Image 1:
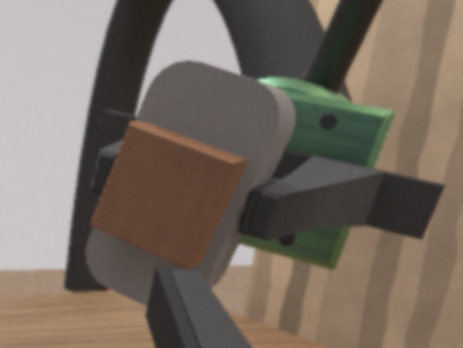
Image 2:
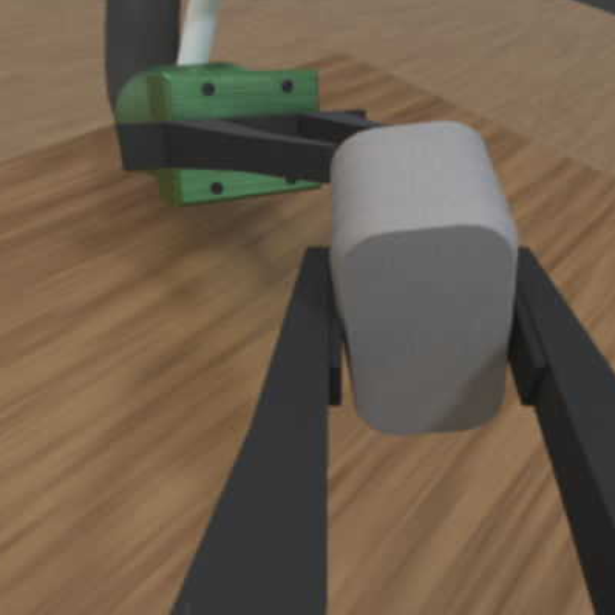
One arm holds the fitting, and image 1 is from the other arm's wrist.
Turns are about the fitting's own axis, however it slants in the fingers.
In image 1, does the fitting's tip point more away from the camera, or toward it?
toward
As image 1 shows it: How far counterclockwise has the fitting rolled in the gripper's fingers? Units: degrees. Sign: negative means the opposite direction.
-7.3
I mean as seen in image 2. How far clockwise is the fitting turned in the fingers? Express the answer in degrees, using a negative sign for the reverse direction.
-7.3
